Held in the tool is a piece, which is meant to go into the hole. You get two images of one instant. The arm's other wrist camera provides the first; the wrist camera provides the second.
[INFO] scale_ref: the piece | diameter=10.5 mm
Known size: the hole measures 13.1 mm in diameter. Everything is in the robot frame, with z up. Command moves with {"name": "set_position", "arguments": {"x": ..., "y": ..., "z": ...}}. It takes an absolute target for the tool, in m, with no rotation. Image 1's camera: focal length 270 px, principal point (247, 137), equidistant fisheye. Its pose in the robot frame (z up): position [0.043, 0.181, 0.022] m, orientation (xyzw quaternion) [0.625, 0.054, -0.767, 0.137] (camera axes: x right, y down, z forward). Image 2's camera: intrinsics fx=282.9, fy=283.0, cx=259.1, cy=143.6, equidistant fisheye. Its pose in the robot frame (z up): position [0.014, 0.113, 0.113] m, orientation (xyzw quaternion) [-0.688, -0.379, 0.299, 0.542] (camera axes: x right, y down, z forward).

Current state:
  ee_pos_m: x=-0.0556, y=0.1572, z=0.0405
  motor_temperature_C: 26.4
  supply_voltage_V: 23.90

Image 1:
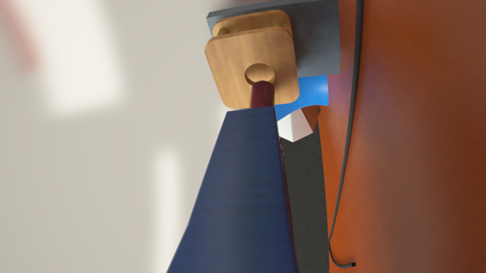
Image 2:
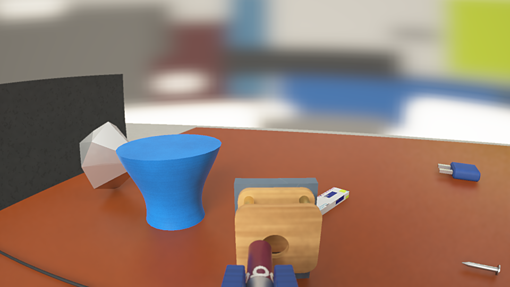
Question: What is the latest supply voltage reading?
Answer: 23.90 V
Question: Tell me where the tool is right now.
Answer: x=-0.0556, y=0.1572, z=0.0405
